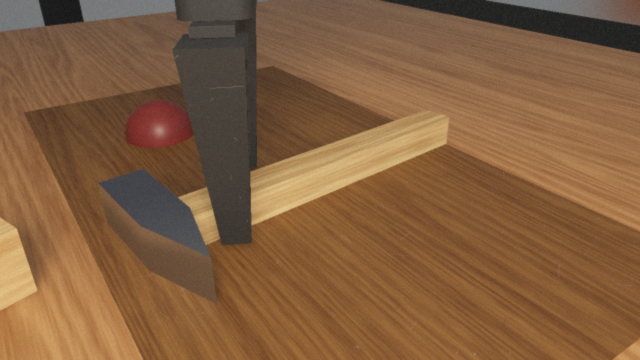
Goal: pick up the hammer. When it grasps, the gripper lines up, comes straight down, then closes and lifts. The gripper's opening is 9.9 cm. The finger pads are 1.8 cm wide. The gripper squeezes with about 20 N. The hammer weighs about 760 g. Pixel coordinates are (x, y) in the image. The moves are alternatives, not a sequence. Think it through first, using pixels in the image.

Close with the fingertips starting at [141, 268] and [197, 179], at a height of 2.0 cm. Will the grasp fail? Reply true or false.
Way in: clear.
The fingers overlap it by 1.0 cm from their tips.
They meet a corner or a slope.
That's too steep for friction to hold.
Answer: true

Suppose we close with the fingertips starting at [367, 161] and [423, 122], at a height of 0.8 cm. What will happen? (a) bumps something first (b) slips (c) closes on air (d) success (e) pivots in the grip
Way in: a finger hits the hammer at [356, 142].
Answer: a
